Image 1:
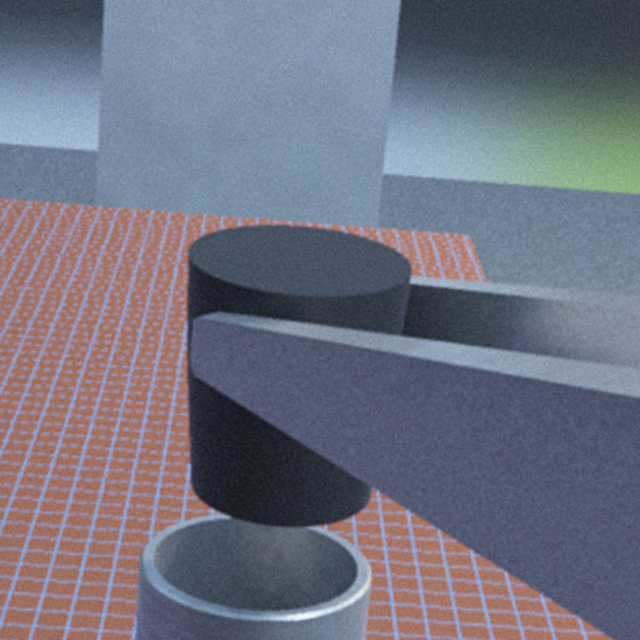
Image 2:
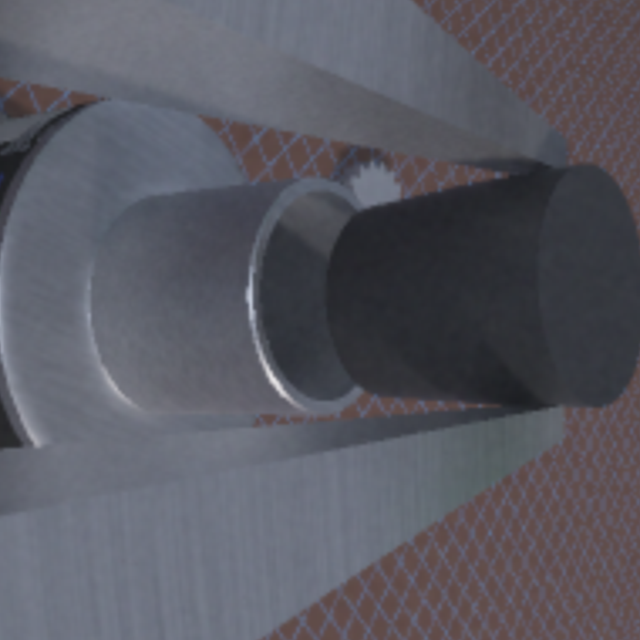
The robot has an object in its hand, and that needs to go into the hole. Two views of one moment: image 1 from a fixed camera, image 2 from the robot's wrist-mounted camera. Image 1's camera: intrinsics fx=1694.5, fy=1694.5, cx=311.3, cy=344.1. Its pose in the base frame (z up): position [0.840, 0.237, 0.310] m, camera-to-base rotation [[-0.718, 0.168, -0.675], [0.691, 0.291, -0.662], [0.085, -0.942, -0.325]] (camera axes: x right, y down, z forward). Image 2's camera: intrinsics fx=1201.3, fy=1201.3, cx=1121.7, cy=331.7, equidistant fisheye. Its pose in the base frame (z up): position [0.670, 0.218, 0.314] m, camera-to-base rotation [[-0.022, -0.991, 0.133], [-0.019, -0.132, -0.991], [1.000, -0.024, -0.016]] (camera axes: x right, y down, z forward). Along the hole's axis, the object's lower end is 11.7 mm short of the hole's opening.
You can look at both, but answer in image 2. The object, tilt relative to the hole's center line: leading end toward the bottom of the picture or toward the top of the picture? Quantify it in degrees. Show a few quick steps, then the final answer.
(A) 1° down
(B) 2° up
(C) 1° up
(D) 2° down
Leading end at (383,301)
30 mm back along its center line: (582,286)
If it were straight, that would be at (584,292)
The difference has a component of 7.0 px toward the top of the picture
At about 8.57 px/mm, that's 7.0 / 8.57 = 0.8 mm
Its back end leans asin(0.8 / 30) = 2° that way, so its leading end points toward the bottom of the picture
Final answer: D
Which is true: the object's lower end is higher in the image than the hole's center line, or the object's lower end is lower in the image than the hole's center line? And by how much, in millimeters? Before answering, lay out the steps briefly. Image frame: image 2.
Leading end at (383,301), hole at (325,295)
Gap along the axis ≈ 11.7 mm
Pushed straight in, it lands at (315,304)
Its miss has a component of 8.5 px toward the bottom of the picture
Scale that way ≈ 7.67 px/mm
Offset = 8.5 / 7.67 = 1.1 mm
Final answer: 1.1 mm lower
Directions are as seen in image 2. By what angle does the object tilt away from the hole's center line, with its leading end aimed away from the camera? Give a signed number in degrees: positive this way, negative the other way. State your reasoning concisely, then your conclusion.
Leading end at (383,301)
30 mm back along its center line: (582,286)
If it were straight, that would be at (584,292)
The difference has a component of 1.8 px nearer to the camera
At about 3.7 px/mm, that's 1.8 / 3.7 = 0.5 mm
Its back end leans asin(0.5 / 30) = 1° that way, so its leading end points further from the camera
Final answer: 1
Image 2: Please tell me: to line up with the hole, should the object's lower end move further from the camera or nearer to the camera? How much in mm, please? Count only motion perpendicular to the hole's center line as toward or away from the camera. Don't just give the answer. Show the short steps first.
Image 2: leading end at (383,301), hole at (325,295)
Image 1: leading end at (281,485), hole at (256,561)
Let g be the gap along the axis, d the offset away from image 2's camera, and s the offset downward in image 2
s ≈ 1.1 mm
In image 2 it looks 7.7 mm out along the axis: 0.78 g + 0.63 d = 7.7
In image 1 it looks 2.5 mm across the axis (right is positive): -0.82 d + 0.58 s = 2.5
Solving: g = 11.7 mm, d = -2.3 mm
Final answer: 2.3 mm further
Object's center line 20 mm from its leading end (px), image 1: (292,345)
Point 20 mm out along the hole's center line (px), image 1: (267,425)
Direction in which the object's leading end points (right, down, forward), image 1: [-0.08, 0.93, 0.35]
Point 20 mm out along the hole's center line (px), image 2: (444,289)
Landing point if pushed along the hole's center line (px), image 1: (274,564)
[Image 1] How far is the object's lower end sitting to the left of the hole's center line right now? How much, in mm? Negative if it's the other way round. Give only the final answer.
-2.5
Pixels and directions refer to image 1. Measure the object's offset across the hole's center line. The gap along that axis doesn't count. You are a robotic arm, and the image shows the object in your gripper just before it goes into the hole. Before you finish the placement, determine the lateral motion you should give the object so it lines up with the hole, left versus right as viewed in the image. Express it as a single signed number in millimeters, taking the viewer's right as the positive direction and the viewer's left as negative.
-2.5 mm
